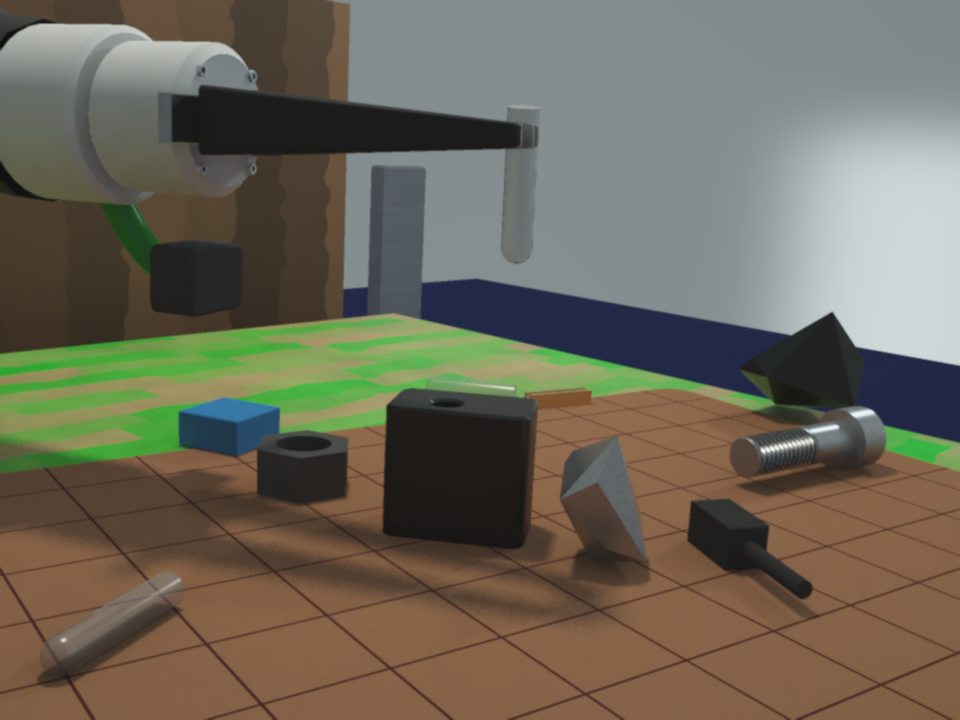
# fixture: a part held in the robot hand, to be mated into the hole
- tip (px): (516, 263)
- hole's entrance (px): (446, 402)
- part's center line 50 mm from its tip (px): (523, 126)
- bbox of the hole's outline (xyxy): [430, 399, 462, 406]
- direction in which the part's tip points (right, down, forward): [-0.04, 0.95, 0.32]
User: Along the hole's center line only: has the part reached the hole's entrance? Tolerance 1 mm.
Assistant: no
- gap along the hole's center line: 58.8 mm
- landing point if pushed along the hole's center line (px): (507, 415)
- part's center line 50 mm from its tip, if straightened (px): (523, 125)
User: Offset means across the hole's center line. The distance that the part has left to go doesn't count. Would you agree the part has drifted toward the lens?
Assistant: Yes
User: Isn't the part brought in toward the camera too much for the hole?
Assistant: Yes
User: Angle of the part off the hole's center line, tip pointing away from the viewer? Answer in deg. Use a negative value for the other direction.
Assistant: 6.8
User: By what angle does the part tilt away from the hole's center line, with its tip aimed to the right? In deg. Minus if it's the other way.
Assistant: 0.4
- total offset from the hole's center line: 28.7 mm
